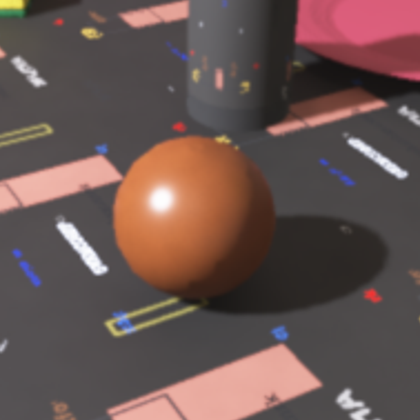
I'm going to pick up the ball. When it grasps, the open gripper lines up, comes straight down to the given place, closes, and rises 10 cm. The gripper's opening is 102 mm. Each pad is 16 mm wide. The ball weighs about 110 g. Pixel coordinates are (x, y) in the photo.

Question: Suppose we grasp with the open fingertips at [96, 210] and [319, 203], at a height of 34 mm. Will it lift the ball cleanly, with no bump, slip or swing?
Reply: Yes
